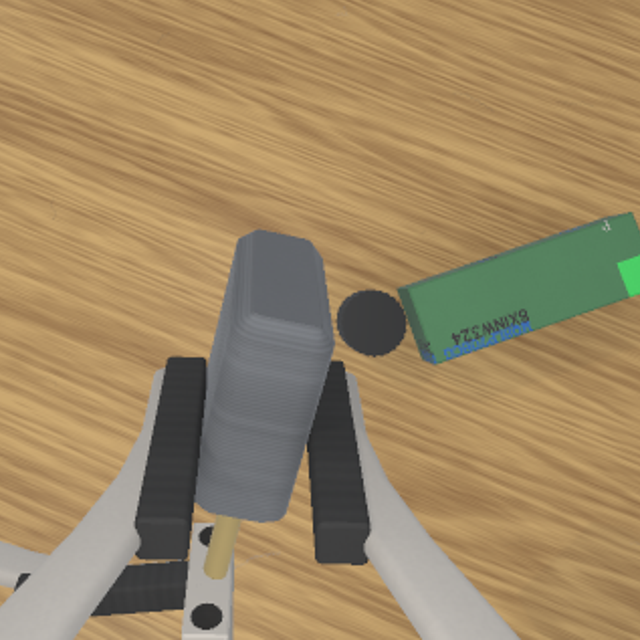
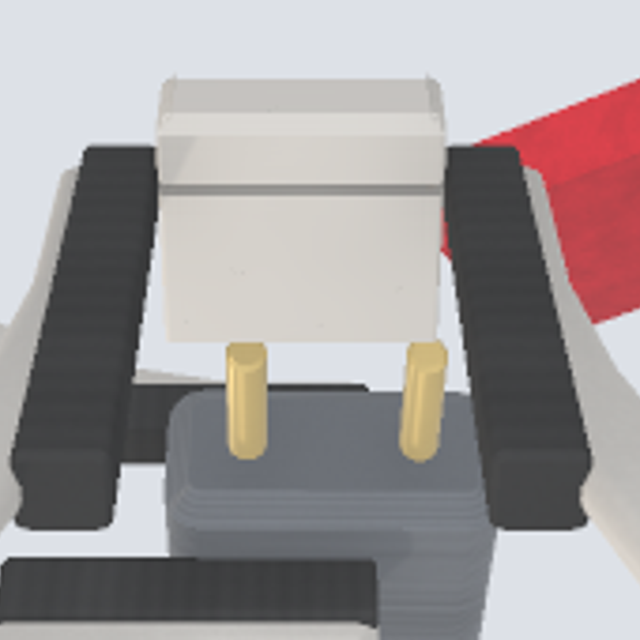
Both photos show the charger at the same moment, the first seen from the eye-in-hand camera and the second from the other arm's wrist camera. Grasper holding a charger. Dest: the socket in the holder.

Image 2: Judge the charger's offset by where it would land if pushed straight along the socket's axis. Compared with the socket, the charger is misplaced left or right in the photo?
Right

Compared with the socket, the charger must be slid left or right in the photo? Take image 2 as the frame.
Left

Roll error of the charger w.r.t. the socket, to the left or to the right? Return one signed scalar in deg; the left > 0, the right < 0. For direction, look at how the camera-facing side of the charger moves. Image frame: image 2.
0

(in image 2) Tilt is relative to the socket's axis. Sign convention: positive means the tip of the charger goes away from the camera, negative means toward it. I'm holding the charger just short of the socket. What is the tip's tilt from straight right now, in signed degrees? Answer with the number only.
-12

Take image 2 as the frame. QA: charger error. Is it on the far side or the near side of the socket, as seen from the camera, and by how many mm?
Far side, 1.3 mm

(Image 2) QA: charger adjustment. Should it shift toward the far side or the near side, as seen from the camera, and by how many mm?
Near side, 1.3 mm
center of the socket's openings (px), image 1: (209, 574)
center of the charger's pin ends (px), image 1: (217, 532)
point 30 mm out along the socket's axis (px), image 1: (209, 437)
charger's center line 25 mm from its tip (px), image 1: (246, 422)
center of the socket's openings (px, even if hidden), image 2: (301, 315)
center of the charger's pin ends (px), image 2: (337, 351)
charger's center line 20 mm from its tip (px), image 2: (332, 453)
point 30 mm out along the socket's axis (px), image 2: (301, 521)
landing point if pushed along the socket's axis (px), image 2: (337, 306)
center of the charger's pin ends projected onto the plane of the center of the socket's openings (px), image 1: (217, 558)

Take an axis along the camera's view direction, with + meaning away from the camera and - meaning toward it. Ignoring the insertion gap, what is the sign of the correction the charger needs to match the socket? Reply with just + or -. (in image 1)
-

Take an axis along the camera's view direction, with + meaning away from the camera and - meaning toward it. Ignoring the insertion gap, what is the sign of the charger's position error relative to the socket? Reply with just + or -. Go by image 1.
+
